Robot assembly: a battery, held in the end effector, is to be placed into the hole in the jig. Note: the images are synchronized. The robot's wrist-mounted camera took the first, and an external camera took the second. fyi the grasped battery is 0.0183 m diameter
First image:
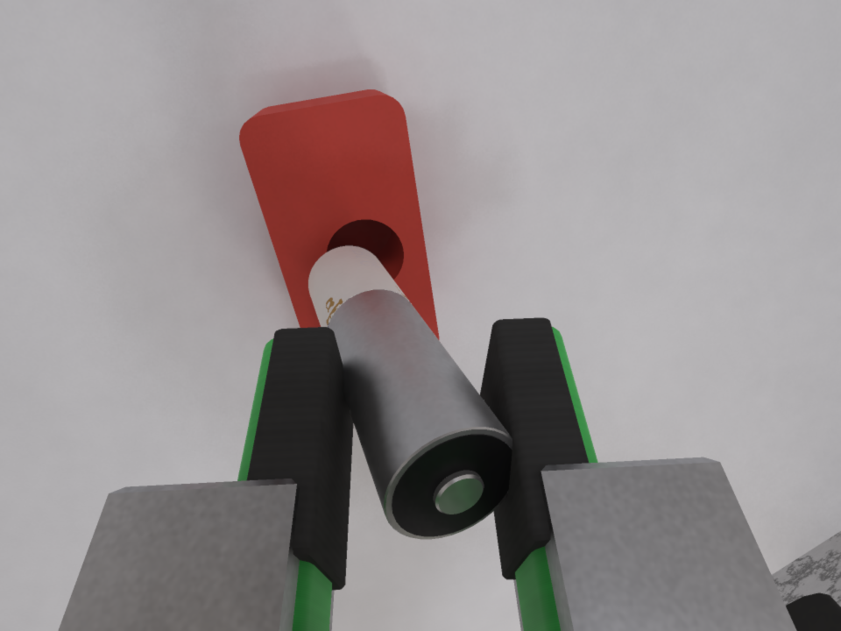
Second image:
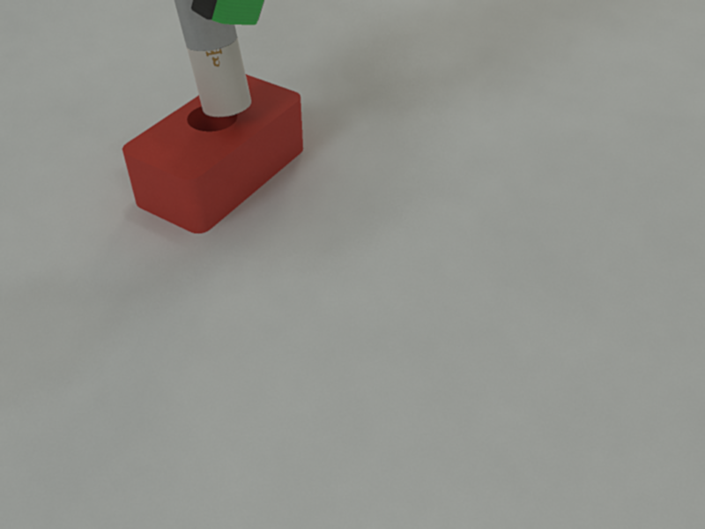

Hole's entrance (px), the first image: (365, 257)
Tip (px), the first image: (347, 282)
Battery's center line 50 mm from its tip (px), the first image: (416, 412)
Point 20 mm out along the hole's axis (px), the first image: (373, 291)
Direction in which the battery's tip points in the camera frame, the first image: [-0.35, -0.45, 0.82]
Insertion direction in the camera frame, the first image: [-0.19, -0.47, 0.86]
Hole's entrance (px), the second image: (212, 117)
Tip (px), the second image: (227, 106)
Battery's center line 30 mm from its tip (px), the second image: (208, 27)
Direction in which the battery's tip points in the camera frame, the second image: [0.11, 0.78, 0.61]
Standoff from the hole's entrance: 5.3 mm
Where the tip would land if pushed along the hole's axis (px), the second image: (229, 118)
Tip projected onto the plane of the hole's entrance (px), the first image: (346, 273)
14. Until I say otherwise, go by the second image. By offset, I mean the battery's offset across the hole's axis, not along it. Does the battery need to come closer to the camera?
No.
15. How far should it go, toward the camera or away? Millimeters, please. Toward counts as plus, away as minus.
-1.7 mm
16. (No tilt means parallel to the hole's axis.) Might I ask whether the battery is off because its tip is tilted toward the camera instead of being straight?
Yes
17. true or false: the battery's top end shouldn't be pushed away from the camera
true
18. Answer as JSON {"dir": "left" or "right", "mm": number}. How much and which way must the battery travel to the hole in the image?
{"dir": "left", "mm": 6.2}
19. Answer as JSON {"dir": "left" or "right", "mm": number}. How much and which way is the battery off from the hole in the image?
{"dir": "right", "mm": 6.2}
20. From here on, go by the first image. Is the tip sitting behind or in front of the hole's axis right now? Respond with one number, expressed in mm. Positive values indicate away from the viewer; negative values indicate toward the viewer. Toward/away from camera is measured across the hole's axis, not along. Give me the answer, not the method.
3.5
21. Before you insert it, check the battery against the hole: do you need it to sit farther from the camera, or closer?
Closer
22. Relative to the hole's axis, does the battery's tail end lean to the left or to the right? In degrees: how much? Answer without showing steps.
Right, 9°
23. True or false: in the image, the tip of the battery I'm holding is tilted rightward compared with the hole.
False
